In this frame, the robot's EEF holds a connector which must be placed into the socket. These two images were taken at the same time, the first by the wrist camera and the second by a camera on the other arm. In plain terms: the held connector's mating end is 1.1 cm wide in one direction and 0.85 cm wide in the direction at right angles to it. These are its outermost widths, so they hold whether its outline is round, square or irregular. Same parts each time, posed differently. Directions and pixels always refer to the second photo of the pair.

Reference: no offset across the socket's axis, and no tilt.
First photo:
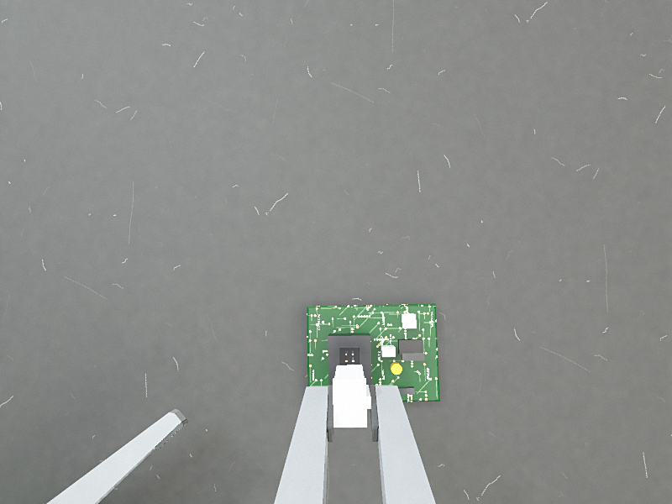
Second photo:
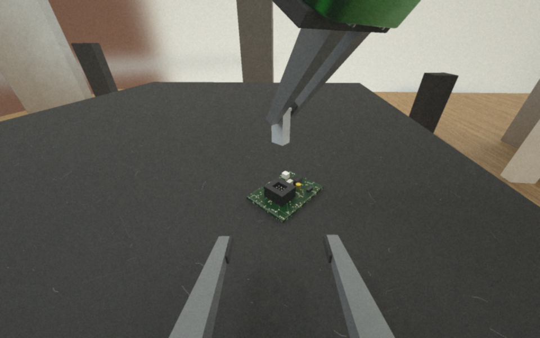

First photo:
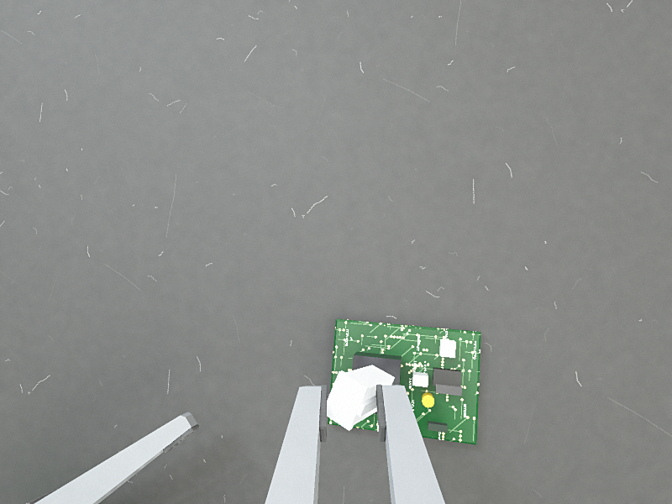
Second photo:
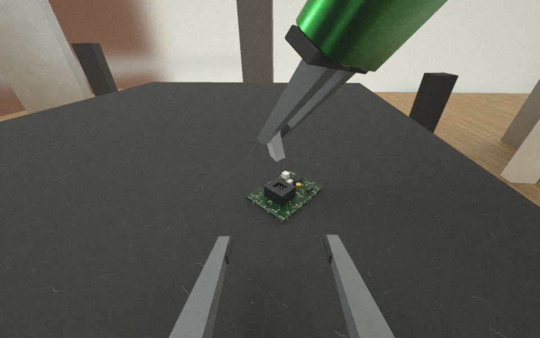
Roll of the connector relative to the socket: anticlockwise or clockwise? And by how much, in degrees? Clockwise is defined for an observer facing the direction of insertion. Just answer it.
Clockwise, 19 degrees
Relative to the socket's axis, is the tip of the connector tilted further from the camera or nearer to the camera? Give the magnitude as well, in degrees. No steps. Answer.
Further, 11 degrees
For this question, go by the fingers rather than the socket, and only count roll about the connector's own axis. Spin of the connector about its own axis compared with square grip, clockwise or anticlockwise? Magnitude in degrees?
Clockwise, 26 degrees
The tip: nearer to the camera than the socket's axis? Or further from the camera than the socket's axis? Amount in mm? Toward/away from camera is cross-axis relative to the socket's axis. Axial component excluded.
Further, 6 mm
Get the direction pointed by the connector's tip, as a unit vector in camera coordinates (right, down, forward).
[0.21, 0.72, 0.66]
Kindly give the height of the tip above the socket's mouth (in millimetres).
27 mm

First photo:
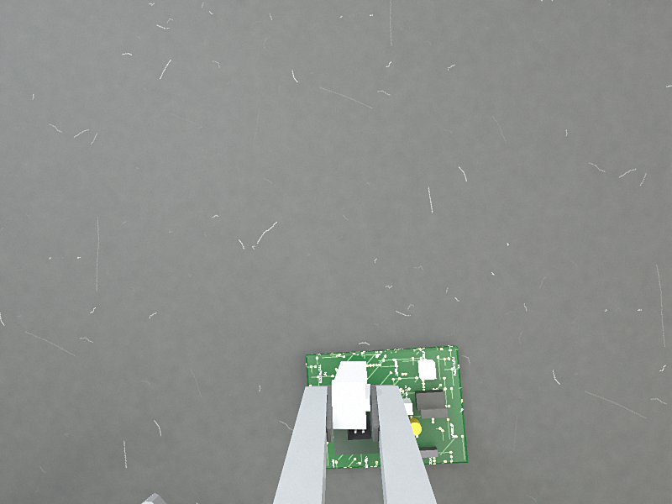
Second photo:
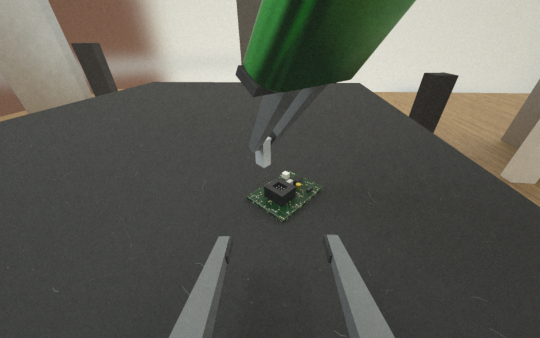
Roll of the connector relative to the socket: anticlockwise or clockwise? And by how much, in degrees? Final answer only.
Clockwise, 3 degrees
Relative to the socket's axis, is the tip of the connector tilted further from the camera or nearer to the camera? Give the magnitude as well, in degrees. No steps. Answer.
Further, 3 degrees
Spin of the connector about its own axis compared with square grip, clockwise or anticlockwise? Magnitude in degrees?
0 degrees
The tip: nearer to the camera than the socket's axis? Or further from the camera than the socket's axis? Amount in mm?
Further, 14 mm
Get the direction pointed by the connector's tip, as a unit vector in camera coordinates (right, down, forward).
[0.02, 0.81, 0.58]
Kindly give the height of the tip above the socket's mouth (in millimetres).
15 mm

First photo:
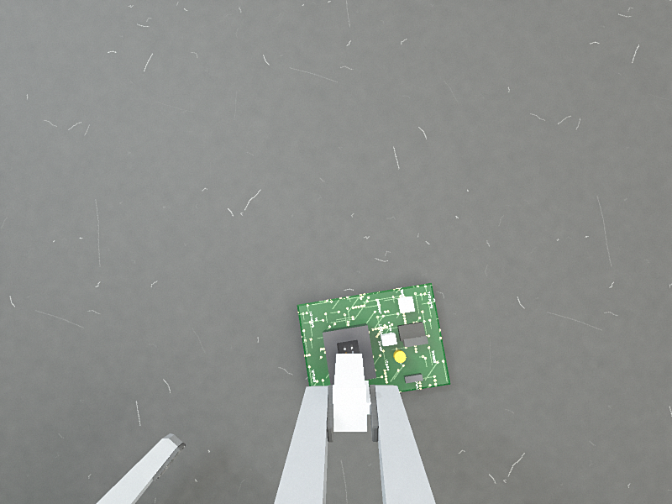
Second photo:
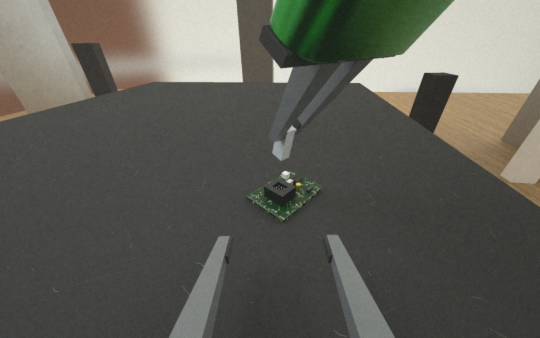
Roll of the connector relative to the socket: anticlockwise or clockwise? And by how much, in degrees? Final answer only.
Clockwise, 8 degrees
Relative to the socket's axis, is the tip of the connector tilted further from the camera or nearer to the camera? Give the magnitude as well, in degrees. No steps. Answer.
Further, 10 degrees
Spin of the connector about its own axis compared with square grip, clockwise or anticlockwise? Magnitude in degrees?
0 degrees
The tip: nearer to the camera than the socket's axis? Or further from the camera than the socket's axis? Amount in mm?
0 mm
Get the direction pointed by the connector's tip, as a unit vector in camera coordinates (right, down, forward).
[-0.13, 0.73, 0.67]
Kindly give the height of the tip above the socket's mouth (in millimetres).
31 mm

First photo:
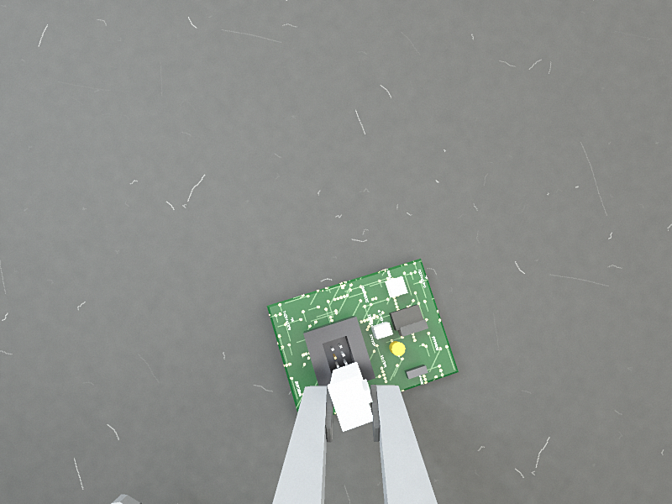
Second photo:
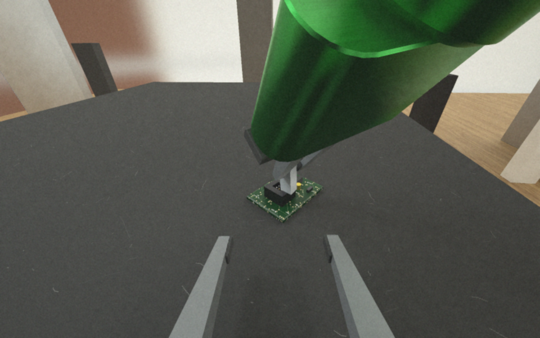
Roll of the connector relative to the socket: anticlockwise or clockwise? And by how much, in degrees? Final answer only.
Anticlockwise, 2 degrees
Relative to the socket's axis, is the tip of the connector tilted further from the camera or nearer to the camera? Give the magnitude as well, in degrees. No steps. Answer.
Further, 4 degrees
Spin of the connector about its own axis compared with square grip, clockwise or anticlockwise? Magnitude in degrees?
Anticlockwise, 18 degrees
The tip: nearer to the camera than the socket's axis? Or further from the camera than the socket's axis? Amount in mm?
Nearer, 5 mm
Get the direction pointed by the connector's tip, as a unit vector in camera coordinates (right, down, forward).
[0.09, 0.81, 0.59]
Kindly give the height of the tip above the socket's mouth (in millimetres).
1 mm
